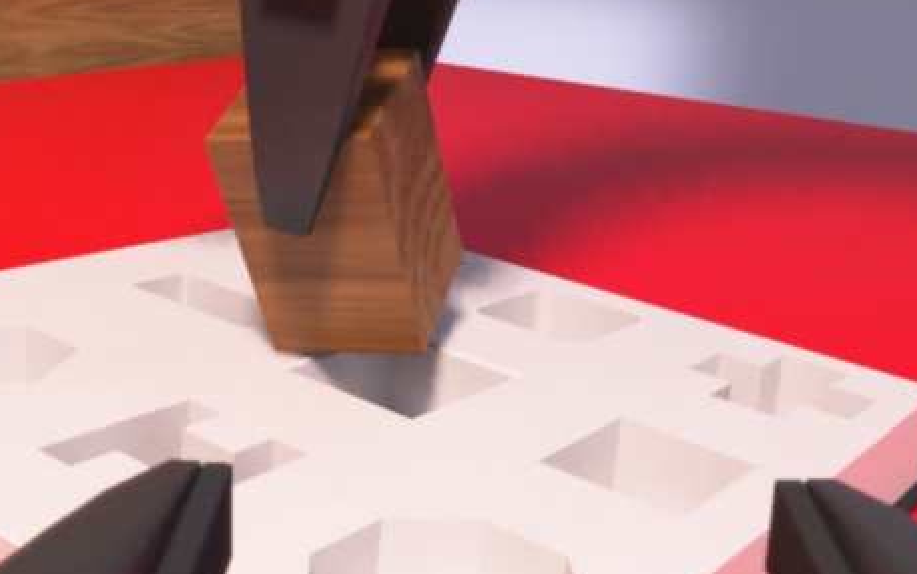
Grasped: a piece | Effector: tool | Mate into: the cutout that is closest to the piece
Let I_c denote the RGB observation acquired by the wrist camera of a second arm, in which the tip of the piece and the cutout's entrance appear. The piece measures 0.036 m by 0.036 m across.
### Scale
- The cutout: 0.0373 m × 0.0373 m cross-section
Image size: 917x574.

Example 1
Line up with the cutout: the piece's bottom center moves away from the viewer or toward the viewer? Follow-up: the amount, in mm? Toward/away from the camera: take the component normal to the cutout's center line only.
Toward, 14.4 mm

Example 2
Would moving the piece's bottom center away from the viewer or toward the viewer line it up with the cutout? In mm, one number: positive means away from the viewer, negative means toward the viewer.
-14.4

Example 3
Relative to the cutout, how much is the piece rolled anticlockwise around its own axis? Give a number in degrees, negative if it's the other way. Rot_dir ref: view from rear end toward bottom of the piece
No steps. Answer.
23

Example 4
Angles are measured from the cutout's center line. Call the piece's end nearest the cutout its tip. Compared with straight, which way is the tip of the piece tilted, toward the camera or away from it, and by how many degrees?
Away from the camera, 22°

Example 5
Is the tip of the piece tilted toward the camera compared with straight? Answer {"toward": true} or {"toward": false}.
{"toward": false}

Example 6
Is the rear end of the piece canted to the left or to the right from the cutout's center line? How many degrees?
Left, 15 degrees
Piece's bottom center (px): (372, 303)
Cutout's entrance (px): (402, 370)
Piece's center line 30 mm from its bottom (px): (344, 200)
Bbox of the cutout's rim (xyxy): [285, 331, 516, 417]
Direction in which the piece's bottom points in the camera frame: [0.14, 0.83, 0.54]
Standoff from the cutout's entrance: 10.8 mm
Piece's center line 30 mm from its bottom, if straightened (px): (382, 179)
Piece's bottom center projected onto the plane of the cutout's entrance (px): (369, 346)
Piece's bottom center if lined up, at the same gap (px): (406, 325)
